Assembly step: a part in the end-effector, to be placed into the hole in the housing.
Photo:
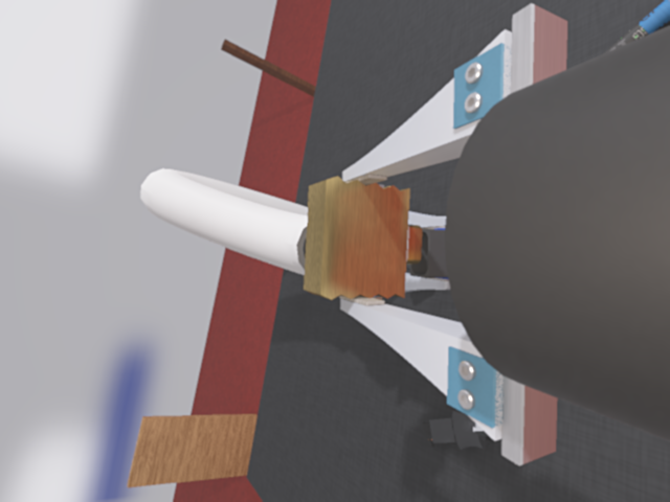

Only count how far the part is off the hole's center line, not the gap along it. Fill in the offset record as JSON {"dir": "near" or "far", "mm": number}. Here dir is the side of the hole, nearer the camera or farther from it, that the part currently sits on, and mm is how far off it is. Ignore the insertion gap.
{"dir": "near", "mm": 1.9}
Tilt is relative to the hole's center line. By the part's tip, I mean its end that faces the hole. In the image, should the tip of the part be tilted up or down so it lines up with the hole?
up
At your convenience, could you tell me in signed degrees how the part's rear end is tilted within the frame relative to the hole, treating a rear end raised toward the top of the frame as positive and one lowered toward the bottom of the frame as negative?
+2°
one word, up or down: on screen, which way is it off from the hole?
up
